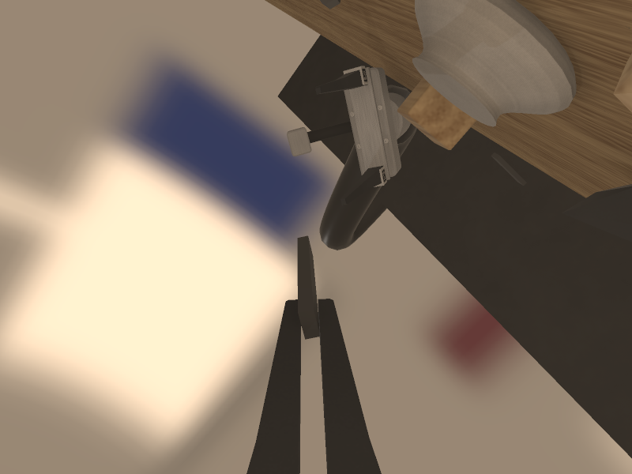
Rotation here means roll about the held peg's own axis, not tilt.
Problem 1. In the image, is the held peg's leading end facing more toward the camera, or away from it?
away
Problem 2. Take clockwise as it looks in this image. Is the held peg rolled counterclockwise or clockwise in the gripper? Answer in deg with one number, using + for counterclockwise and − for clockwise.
11
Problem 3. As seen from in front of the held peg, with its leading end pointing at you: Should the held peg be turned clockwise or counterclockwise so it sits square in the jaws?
counterclockwise
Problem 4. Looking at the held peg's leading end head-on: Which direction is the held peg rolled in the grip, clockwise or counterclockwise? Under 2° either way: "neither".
clockwise
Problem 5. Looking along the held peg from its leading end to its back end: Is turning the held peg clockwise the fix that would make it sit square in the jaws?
no
